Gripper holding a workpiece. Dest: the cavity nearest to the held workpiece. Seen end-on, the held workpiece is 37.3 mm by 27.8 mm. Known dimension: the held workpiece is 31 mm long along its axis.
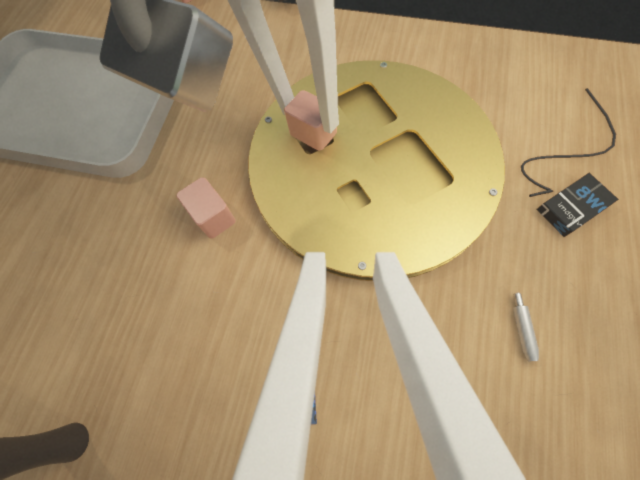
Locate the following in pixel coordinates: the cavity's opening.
(311, 133)
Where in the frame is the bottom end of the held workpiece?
(313, 132)
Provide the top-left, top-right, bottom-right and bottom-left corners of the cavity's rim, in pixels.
(287, 125), (315, 112), (336, 141), (307, 156)
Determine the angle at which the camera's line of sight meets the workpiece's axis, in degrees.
41
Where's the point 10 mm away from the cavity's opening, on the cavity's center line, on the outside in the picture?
(310, 126)
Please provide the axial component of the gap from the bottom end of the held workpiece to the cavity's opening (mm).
1.2
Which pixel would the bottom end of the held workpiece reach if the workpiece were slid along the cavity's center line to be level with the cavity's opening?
(313, 133)
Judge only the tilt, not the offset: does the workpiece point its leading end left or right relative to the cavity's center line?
Right
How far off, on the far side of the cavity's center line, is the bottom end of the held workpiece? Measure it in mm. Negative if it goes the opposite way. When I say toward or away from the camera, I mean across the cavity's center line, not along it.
-0.2
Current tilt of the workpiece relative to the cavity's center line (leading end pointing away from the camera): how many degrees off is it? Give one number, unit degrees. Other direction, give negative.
-2
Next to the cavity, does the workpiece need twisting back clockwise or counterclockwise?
clockwise
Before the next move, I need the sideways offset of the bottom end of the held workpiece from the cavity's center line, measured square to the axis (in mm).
1.9
